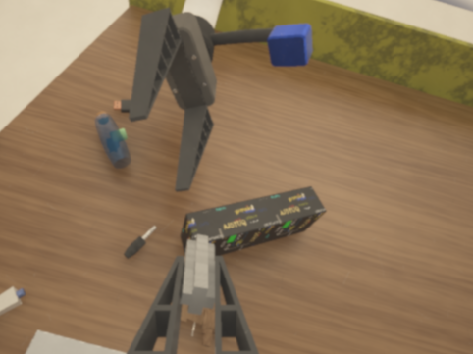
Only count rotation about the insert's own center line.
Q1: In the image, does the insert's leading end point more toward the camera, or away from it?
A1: Away

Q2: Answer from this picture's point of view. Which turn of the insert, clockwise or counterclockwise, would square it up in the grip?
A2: Counterclockwise
